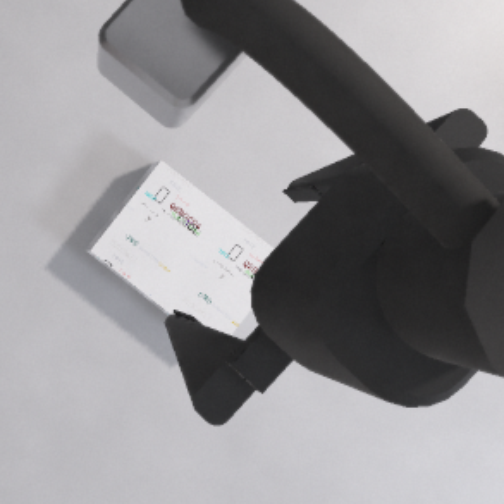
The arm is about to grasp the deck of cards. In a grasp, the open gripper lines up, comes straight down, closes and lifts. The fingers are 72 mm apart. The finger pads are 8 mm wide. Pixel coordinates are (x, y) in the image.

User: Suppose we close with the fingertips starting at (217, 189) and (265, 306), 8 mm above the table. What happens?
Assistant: It slips out as the fingers close.
